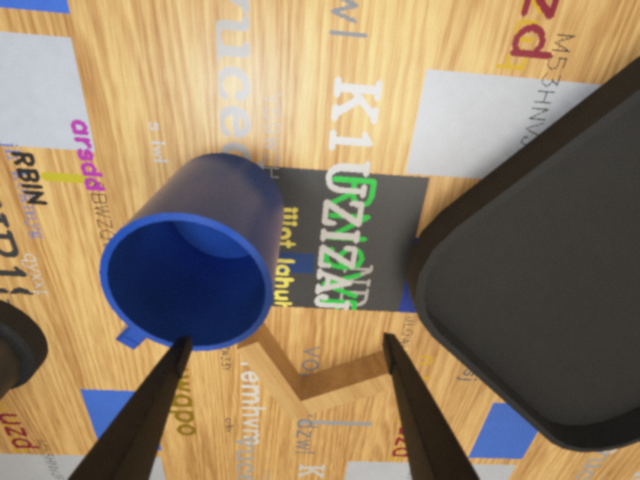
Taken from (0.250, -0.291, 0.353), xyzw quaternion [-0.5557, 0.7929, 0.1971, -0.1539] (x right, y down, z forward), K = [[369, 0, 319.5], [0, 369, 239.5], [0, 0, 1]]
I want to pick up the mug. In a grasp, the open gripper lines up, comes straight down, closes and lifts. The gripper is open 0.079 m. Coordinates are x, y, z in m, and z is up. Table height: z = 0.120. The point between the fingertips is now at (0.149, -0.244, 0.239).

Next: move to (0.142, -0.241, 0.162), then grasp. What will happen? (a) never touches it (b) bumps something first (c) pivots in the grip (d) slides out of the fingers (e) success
e
